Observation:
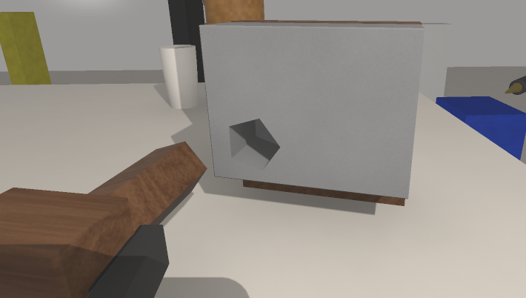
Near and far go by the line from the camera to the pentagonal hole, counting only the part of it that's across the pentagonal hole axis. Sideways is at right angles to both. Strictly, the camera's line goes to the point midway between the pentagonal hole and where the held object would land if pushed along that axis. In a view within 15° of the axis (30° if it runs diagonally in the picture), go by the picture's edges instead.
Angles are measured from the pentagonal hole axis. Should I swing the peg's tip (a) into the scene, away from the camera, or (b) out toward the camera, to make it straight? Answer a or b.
b
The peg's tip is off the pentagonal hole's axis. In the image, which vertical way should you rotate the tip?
Down
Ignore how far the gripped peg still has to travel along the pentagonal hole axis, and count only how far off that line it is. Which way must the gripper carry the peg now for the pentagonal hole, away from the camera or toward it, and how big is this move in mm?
Toward the camera, 27.9 mm.
